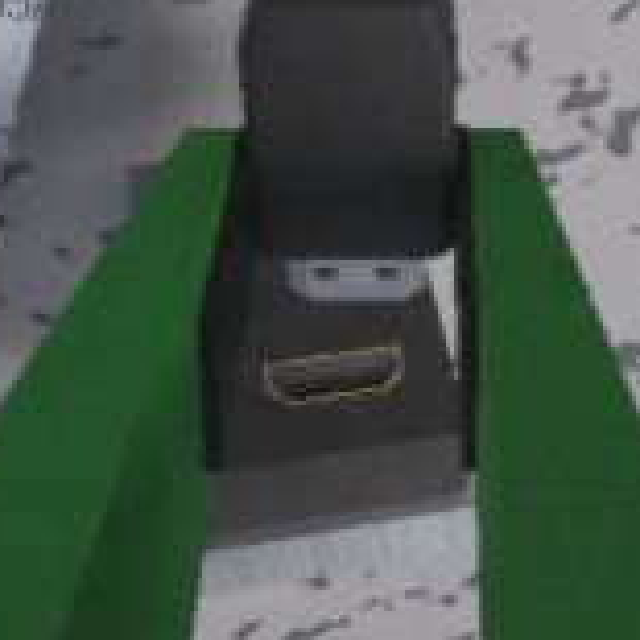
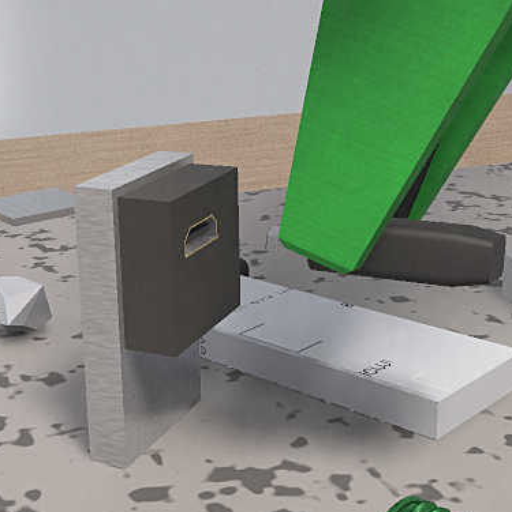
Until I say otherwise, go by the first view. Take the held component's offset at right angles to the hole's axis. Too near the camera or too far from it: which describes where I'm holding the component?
Too near the camera.
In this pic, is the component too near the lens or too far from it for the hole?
Too near
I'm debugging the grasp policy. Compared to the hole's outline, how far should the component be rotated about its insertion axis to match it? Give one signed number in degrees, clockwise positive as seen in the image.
-12°
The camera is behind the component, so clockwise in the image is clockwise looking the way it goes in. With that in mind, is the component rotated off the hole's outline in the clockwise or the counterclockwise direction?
It's rotated off in the clockwise direction.
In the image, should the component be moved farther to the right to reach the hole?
No
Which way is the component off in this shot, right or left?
It's off to the right.
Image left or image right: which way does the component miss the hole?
Image right
